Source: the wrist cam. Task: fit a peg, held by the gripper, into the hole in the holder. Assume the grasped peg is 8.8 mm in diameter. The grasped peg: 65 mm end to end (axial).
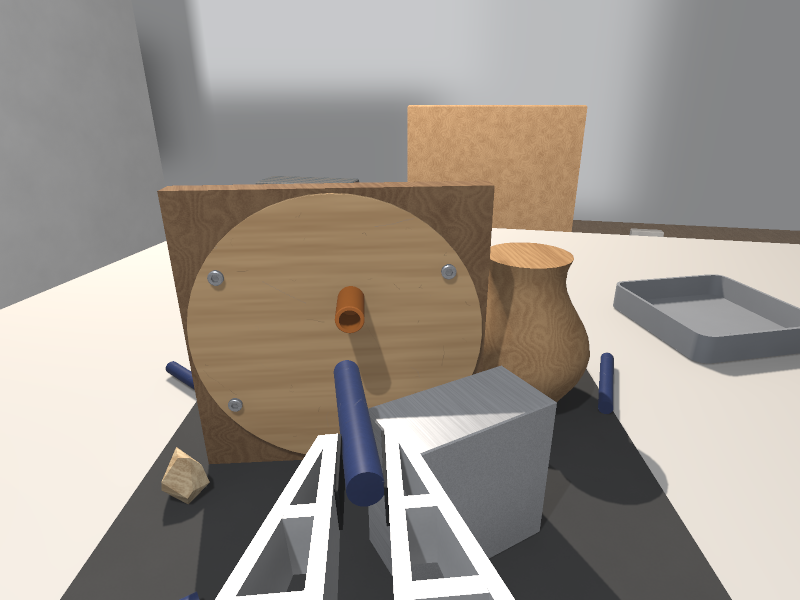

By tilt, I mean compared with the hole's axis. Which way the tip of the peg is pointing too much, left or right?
It points too much to the left.
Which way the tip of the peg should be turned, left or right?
It should be turned to the right.
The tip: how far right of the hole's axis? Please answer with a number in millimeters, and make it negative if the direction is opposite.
+0.1
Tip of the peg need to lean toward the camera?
Yes
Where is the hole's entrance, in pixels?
[349, 320]
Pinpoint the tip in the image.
[346, 371]
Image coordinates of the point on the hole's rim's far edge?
[349, 330]
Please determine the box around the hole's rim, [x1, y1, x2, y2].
[338, 310, 360, 330]
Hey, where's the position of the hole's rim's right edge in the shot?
[360, 320]
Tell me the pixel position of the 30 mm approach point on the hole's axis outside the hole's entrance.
[347, 355]
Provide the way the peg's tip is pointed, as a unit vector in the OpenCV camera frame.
[-0.17, -0.26, 0.95]
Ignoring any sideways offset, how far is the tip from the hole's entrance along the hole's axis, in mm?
40.9 mm
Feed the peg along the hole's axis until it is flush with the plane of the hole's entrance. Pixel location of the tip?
[349, 321]
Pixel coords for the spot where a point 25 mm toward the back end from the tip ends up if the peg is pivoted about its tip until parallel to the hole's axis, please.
[343, 415]
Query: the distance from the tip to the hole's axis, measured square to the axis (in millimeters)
0.6
